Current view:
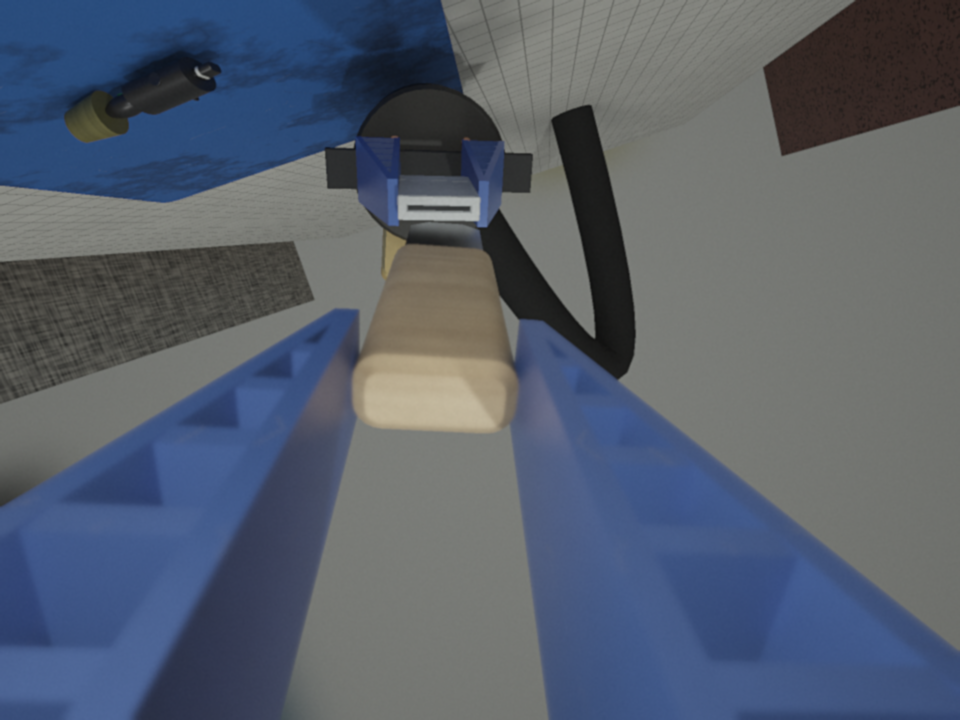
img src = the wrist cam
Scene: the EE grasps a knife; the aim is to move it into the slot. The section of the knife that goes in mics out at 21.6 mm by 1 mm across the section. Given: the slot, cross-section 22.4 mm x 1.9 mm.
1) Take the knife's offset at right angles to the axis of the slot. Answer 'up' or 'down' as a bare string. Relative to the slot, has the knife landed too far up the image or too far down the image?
down

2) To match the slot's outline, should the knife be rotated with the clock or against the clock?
against

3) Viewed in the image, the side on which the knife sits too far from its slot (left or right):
Right

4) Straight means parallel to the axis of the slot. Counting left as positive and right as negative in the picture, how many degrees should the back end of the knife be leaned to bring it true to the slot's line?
-4°

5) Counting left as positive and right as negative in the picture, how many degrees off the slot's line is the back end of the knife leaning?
4°
